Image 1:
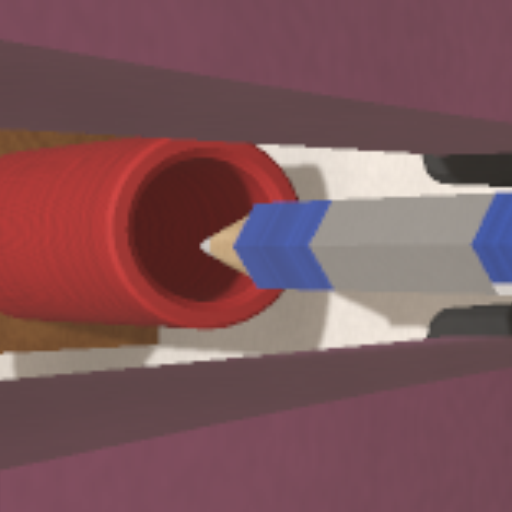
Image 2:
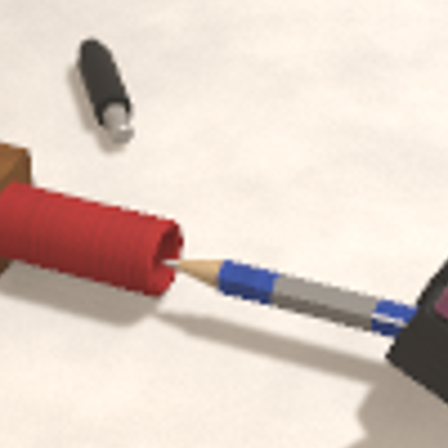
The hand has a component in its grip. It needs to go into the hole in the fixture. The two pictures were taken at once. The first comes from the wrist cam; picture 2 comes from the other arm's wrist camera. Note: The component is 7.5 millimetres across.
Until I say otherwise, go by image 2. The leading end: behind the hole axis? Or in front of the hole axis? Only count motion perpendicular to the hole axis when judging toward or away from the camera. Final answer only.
in front
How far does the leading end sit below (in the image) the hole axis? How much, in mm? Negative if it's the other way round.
0.4
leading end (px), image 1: [205, 246]
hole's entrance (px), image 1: [211, 229]
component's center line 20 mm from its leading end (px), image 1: [323, 245]
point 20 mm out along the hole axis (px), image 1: [330, 225]
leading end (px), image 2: [164, 261]
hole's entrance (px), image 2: [167, 259]
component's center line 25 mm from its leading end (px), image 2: [277, 289]
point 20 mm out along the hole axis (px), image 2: [256, 282]
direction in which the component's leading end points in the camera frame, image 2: [-0.90, -0.24, 0.35]
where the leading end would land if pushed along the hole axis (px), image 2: [164, 261]
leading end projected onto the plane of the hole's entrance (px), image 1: [204, 246]
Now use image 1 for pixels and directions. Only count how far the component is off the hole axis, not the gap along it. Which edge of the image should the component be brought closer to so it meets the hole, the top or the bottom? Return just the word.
top
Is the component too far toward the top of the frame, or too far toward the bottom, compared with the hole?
Too far toward the bottom
